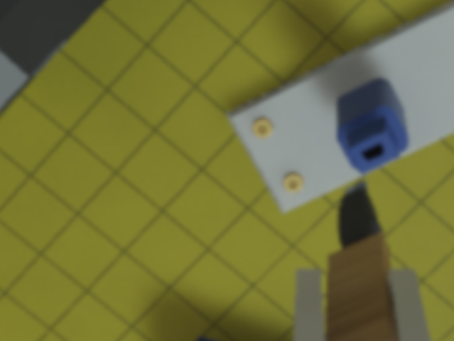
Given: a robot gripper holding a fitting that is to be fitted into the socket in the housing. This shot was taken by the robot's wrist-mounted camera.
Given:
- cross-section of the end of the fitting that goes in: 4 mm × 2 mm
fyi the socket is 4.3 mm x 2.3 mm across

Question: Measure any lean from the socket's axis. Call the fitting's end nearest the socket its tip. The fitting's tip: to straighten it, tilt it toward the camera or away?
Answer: Toward, by 3°.

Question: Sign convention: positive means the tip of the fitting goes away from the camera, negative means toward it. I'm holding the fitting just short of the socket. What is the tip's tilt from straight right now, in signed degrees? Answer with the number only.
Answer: 3

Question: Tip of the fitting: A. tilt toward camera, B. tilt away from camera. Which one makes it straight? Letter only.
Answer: A

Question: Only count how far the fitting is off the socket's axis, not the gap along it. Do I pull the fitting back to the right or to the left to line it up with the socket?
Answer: right

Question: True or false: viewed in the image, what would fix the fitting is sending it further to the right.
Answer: True

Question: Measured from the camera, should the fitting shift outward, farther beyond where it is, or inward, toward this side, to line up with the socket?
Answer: Inward

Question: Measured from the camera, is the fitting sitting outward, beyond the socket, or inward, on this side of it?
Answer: Outward

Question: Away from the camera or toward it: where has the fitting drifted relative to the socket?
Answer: Away from it
